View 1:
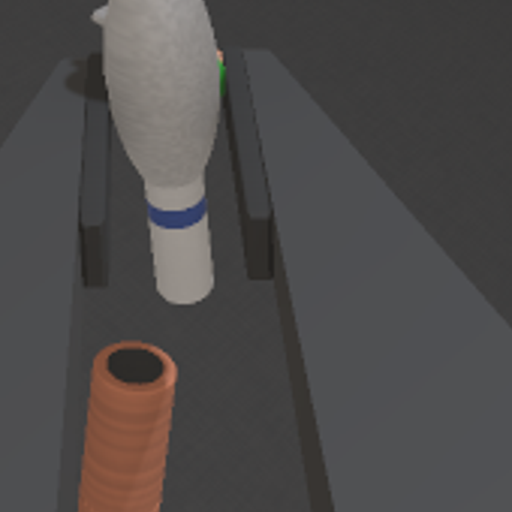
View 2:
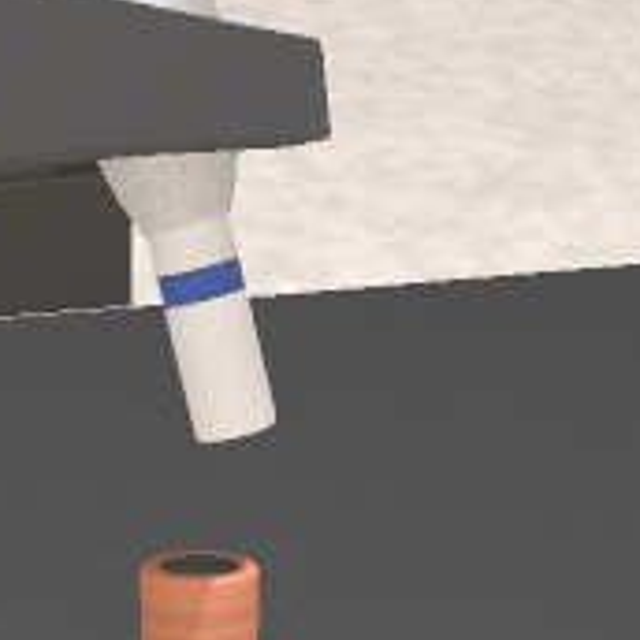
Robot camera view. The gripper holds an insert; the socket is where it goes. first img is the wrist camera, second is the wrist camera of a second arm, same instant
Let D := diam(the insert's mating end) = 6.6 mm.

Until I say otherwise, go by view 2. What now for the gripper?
Tilt the insert's back end 14° to the right, pivoting on its leading end. Move the insert 3.1 mm to the left and 3.7 mm away from the viewer. Then push it straight in.
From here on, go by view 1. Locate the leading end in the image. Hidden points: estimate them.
[185, 284]
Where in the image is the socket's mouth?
[135, 365]
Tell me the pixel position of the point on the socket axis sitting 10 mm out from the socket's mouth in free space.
[143, 293]
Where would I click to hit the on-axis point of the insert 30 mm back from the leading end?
[161, 68]
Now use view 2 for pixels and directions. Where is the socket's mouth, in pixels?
[199, 565]
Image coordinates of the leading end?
[237, 430]
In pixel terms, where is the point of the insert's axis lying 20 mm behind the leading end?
[176, 182]
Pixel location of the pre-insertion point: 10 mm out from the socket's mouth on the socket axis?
[199, 448]
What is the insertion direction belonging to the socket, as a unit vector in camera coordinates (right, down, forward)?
[0.00, 0.96, 0.29]
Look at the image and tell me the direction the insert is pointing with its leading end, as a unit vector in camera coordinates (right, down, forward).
[0.24, 0.93, 0.27]
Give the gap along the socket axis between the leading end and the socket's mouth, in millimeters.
12.2 mm
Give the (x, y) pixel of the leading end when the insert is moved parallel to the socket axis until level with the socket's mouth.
[235, 576]
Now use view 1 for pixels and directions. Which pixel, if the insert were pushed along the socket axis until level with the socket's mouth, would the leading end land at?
[174, 374]
